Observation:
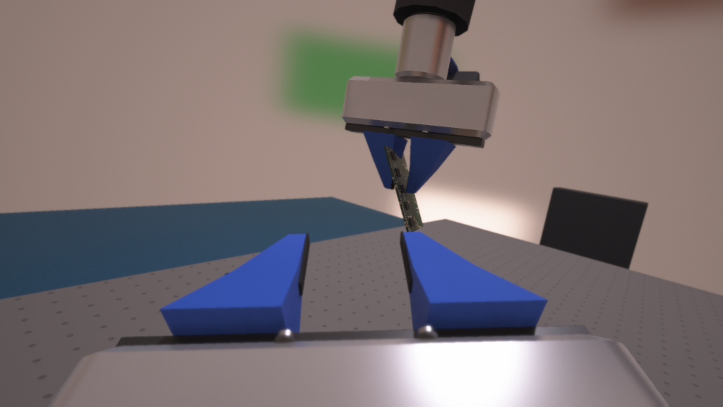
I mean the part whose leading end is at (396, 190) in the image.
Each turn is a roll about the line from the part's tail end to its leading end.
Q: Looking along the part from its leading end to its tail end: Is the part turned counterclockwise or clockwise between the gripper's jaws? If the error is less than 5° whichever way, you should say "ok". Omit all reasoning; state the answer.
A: counterclockwise
